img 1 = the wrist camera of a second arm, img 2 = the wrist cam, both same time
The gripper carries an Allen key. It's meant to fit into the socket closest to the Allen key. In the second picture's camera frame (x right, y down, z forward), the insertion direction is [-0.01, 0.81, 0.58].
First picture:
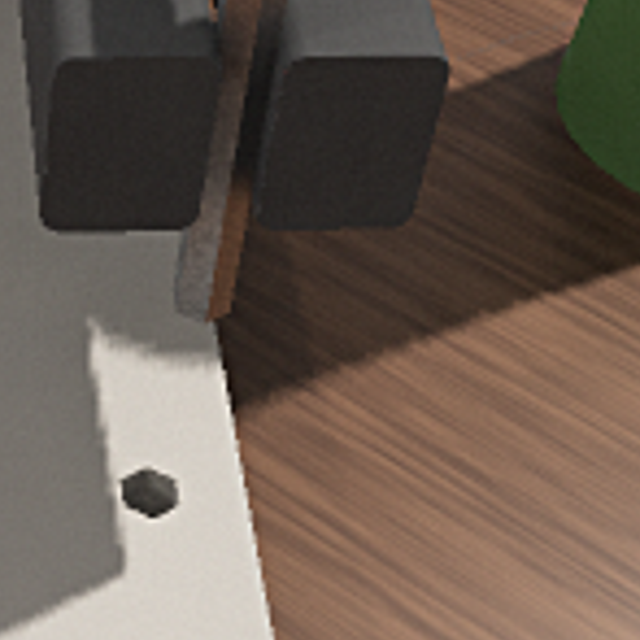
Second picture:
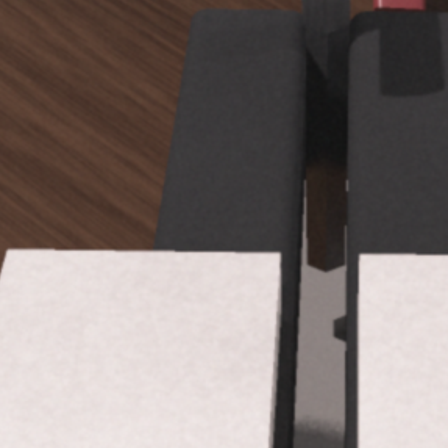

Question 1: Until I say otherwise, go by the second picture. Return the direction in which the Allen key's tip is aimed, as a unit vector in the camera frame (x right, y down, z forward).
[-0.02, 0.84, 0.55]
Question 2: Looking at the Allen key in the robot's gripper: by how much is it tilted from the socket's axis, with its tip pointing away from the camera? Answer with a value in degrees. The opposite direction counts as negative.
-3
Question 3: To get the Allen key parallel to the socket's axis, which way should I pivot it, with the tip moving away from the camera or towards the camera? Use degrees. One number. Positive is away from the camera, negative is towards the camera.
3
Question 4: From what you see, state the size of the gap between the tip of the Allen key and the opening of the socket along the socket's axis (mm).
18.9
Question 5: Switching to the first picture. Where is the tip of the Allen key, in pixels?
[200, 303]
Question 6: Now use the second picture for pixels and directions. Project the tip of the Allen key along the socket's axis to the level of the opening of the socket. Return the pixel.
[327, 364]
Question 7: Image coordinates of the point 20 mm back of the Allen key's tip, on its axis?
[327, 129]
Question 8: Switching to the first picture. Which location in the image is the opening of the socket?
[150, 492]
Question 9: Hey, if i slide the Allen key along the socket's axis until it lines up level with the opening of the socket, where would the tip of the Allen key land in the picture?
[177, 439]
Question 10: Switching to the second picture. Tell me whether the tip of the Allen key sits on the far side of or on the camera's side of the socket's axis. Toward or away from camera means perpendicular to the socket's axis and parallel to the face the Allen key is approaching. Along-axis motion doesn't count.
camera's side
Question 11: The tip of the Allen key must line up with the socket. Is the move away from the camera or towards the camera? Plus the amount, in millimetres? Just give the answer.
6.3 mm away
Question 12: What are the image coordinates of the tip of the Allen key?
[326, 259]
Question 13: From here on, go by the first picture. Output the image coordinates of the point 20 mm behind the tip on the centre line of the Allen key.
[227, 146]
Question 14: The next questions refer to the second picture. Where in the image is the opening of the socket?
[353, 328]
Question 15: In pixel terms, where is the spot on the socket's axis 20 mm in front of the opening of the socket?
[353, 217]
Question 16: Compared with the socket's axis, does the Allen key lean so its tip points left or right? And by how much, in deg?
1° left
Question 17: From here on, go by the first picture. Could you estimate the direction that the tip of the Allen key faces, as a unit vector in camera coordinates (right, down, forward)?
[-0.04, 0.73, 0.68]
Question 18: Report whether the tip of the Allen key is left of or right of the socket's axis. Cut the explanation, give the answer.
right
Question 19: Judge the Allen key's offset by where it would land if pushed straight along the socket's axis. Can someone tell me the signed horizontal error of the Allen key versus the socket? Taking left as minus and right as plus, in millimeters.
+1.7 mm
